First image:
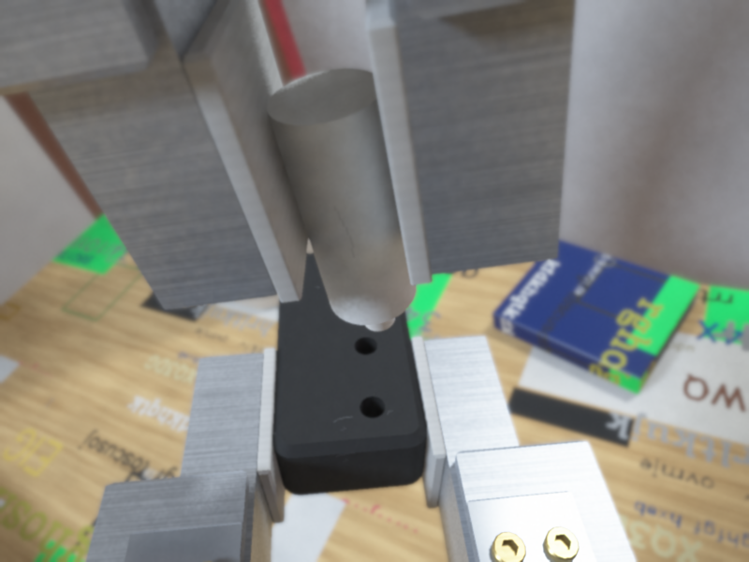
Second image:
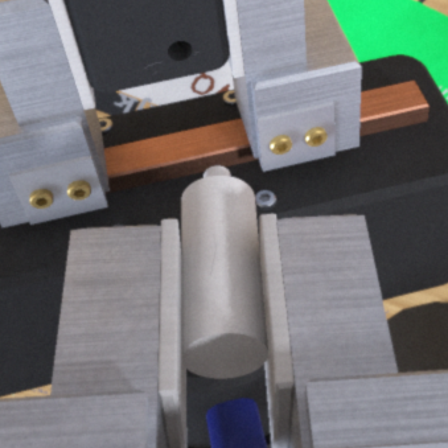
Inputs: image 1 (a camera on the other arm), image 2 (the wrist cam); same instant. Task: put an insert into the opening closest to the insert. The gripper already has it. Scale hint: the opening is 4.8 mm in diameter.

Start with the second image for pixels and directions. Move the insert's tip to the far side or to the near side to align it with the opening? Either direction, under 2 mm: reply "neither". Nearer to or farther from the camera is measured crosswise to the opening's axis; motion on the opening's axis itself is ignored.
Near side

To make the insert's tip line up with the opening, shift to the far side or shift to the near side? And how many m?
Near side, 0.0051 m

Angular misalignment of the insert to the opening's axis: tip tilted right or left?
Right

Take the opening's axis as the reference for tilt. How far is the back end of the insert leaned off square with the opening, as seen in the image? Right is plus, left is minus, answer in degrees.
-9°

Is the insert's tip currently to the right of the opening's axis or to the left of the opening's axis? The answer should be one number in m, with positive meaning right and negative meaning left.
0.0006
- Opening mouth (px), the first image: (372, 407)
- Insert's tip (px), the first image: (379, 319)
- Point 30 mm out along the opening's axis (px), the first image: (370, 292)
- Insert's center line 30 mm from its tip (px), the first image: (334, 137)
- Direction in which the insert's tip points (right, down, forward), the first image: [0.17, 0.71, 0.68]
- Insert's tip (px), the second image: (217, 174)
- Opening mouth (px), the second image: (180, 50)
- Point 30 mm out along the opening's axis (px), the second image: (208, 158)
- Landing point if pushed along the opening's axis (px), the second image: (188, 69)
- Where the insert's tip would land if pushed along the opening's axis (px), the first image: (380, 430)

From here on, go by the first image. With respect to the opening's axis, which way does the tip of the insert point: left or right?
Right

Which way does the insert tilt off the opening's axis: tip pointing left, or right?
Right
